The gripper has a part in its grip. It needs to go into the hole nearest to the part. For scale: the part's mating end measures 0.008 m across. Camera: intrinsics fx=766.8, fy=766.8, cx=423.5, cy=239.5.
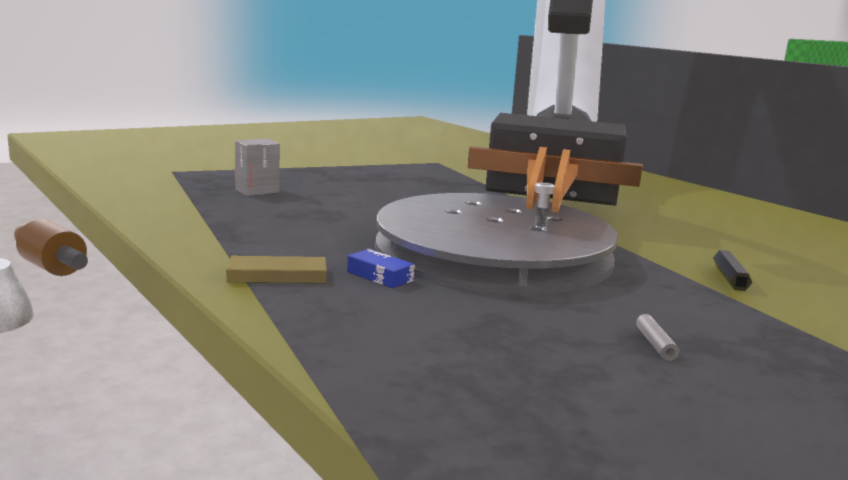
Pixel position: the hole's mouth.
(537, 228)
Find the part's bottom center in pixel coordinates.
(540, 226)
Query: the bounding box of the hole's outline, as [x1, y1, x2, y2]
[530, 226, 545, 230]
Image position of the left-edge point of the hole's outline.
(530, 227)
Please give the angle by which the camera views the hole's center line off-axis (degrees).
75°
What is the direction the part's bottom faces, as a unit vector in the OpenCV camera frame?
[-0.07, 0.97, 0.23]
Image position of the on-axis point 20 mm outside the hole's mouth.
(541, 198)
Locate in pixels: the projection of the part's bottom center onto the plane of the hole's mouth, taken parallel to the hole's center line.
(540, 229)
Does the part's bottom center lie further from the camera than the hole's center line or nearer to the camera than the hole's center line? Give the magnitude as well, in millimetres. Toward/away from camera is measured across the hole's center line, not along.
Hard to tell from this view: somewhere between 8.0 mm nearer and 2.0 mm further. I'd look again from closer, or from another side.
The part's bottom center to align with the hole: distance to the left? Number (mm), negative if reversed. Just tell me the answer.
1.6
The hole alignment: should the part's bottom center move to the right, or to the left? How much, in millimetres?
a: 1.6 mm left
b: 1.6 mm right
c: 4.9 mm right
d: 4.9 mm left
a
